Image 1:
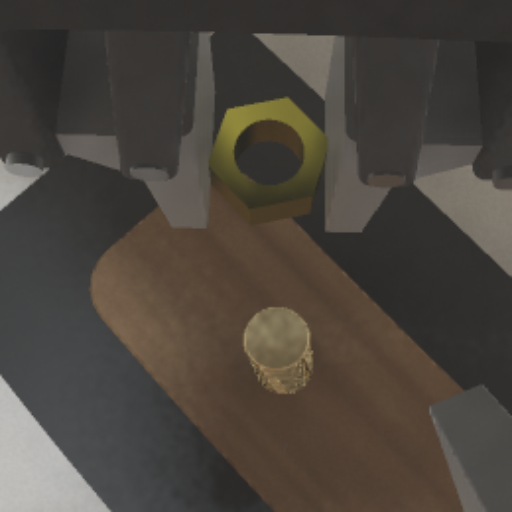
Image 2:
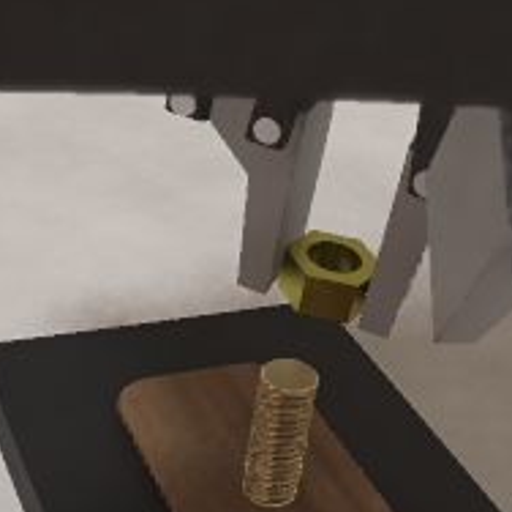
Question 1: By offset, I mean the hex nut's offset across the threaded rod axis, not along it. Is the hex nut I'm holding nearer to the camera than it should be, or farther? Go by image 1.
It's farther than it should be.
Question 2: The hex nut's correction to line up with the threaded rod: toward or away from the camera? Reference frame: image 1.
Toward
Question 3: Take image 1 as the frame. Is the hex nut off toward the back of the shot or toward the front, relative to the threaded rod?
Toward the back
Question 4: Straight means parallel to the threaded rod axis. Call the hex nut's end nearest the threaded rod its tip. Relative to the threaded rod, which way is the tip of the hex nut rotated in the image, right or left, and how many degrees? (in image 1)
Left, 4 degrees
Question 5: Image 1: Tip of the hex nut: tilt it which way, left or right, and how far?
4° to the right
